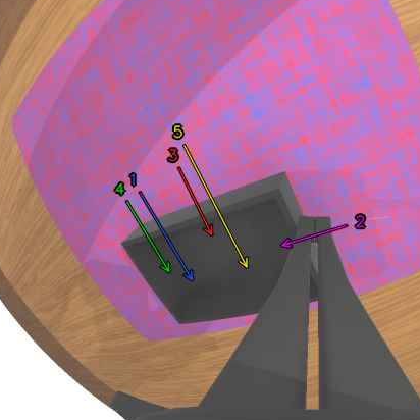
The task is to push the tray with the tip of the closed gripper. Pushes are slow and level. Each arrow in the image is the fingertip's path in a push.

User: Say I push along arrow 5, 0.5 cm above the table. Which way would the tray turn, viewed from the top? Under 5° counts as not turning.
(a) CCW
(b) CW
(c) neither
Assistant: b
